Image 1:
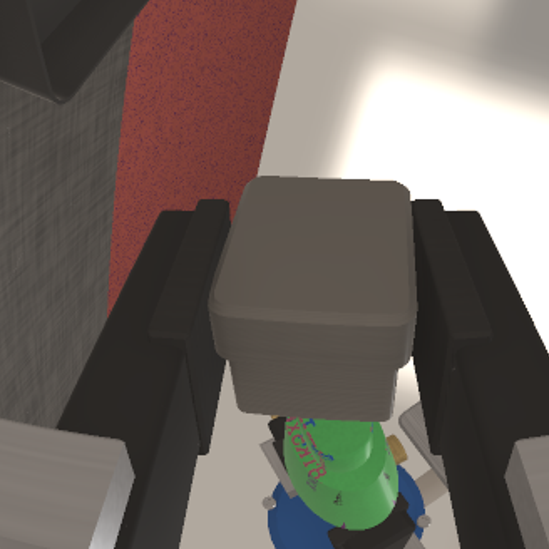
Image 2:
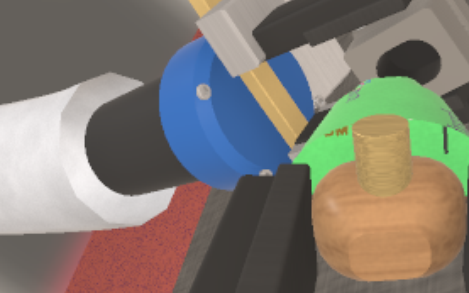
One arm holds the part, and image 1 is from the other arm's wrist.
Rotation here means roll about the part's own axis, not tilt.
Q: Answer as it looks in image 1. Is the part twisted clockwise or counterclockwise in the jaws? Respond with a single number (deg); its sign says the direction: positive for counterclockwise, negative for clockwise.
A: -4

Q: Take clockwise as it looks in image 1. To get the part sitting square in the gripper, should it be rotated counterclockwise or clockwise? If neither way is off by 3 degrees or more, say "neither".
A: counterclockwise

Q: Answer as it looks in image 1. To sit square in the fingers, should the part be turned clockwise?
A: no

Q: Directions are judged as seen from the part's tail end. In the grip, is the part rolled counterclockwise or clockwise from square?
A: counterclockwise
